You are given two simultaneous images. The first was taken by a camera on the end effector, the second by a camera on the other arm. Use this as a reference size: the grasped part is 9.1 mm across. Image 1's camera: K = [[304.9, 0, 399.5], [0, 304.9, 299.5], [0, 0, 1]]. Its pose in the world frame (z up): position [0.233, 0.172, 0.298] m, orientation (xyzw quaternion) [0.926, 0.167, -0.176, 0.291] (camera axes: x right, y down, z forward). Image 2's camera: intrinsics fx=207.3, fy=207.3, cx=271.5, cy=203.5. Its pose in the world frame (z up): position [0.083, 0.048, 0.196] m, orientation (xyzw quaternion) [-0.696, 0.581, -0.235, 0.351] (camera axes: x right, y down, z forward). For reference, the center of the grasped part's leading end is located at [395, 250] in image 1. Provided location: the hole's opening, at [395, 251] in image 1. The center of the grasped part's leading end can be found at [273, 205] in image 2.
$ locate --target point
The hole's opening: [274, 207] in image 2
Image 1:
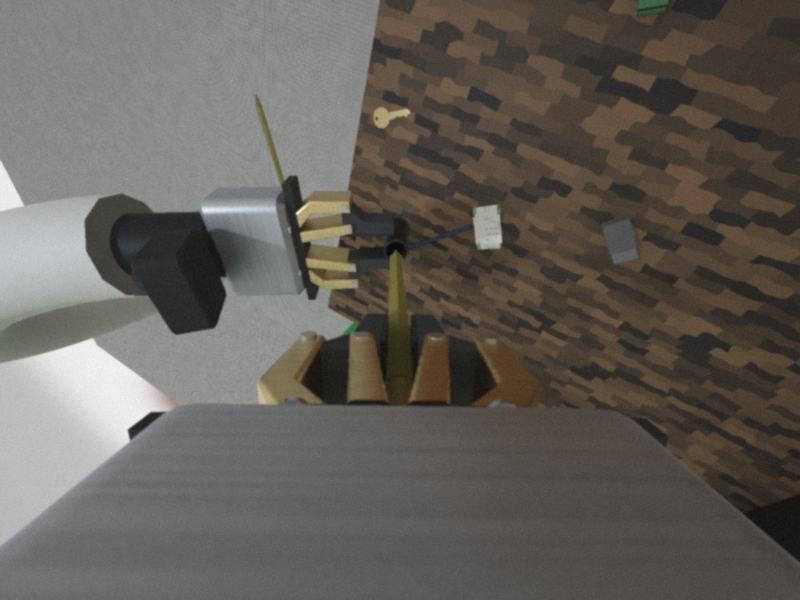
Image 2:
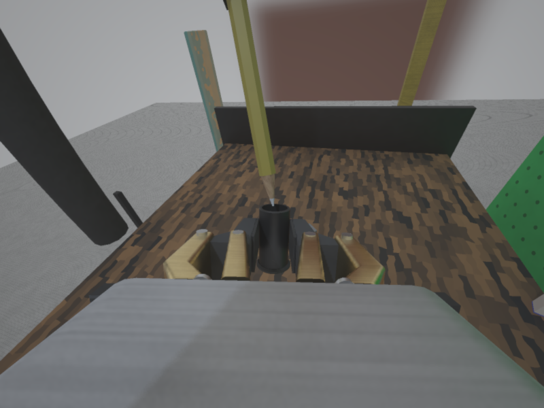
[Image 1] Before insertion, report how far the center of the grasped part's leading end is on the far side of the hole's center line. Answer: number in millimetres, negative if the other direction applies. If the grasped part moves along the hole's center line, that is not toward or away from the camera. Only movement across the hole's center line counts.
-1

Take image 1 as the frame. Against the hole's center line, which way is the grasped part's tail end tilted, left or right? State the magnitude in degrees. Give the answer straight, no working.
Right, 1°

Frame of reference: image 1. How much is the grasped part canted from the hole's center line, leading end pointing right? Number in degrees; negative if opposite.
-1

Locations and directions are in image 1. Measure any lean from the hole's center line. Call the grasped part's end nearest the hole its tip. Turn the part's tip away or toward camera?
toward

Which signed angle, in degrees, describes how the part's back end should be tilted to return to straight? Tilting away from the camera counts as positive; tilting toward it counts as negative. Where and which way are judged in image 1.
+11°
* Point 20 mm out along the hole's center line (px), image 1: [395, 266]
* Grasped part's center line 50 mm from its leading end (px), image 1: [396, 278]
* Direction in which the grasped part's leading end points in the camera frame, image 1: [-0.02, -0.45, 0.89]
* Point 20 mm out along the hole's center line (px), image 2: [275, 171]
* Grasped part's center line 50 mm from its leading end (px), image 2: [256, 111]
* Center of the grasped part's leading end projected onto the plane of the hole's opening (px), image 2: [273, 207]
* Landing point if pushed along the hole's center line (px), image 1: [395, 250]
